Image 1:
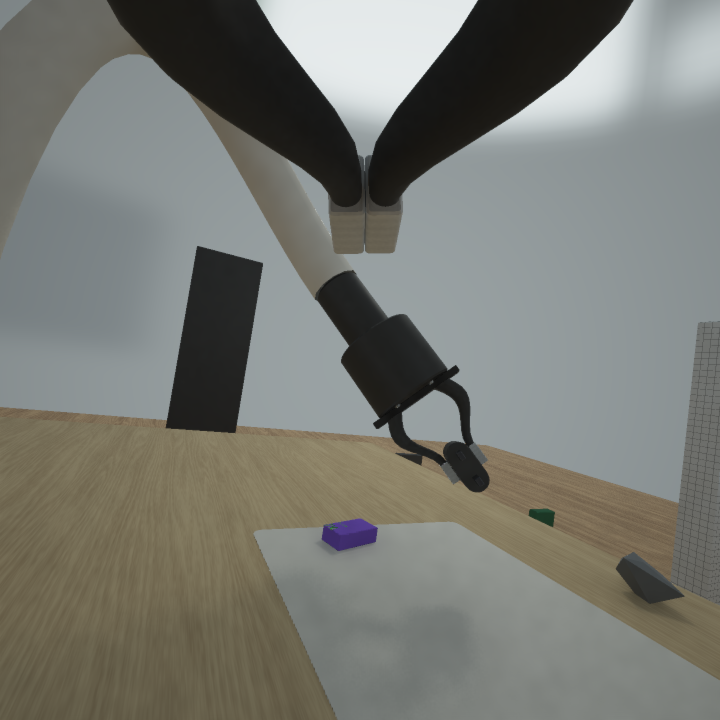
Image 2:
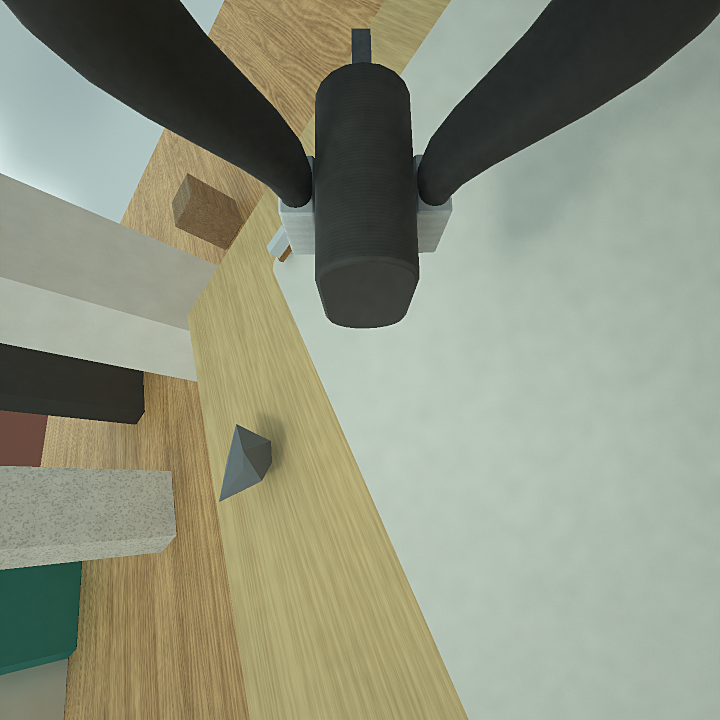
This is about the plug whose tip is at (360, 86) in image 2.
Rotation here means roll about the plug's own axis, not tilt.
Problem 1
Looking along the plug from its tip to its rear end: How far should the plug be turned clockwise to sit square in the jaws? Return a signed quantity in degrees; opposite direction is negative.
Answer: -1
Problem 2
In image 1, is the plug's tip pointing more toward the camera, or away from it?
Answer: Toward
